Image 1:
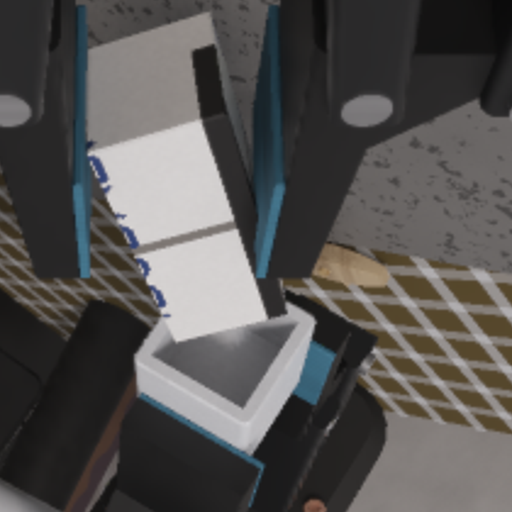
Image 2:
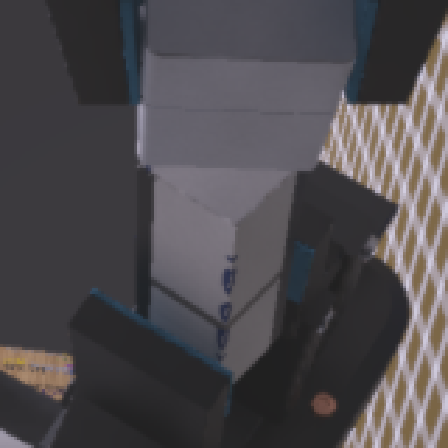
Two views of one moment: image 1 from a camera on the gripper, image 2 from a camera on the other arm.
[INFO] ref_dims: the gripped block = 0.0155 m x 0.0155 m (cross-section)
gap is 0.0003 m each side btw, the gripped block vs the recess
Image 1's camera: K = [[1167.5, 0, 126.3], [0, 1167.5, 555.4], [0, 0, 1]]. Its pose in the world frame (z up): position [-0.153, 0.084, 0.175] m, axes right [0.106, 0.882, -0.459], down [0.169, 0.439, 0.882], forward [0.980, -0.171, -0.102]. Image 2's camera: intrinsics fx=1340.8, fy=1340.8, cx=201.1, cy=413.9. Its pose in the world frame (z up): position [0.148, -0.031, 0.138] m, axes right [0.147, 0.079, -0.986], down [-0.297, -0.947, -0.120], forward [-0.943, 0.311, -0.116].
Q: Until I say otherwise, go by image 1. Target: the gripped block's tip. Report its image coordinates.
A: (224, 283)
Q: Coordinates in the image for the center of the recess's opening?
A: (225, 338)
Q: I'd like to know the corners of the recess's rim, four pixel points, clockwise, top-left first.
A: (207, 270), (299, 322), (243, 409), (151, 355)
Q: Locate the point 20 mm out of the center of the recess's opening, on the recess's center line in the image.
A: (231, 280)
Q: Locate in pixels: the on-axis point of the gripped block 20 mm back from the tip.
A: (188, 187)
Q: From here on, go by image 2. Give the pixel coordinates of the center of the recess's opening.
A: (227, 88)
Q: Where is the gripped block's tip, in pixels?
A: (224, 160)
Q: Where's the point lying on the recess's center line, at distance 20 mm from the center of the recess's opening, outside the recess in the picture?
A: (213, 165)
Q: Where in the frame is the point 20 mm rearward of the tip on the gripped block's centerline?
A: (214, 264)
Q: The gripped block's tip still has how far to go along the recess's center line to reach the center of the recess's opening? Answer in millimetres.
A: 15.6 mm
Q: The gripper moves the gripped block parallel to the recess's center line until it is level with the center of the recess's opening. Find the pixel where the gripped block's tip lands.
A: (237, 99)
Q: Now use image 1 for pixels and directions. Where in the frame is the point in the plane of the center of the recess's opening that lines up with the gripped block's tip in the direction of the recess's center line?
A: (220, 328)
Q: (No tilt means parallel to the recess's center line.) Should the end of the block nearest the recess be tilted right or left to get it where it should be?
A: left
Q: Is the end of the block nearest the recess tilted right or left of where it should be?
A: right
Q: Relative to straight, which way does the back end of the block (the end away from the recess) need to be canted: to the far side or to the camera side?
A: Camera side
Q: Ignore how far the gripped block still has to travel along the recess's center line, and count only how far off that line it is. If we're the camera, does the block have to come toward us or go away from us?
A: toward us
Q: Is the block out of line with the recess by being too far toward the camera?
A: No
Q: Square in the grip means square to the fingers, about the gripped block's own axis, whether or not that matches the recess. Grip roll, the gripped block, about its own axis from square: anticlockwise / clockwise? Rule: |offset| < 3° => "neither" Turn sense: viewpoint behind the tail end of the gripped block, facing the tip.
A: anticlockwise
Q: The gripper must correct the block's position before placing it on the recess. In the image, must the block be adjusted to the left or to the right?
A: To the right
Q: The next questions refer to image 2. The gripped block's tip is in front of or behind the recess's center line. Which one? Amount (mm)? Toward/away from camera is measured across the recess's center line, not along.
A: 1.2 mm in front
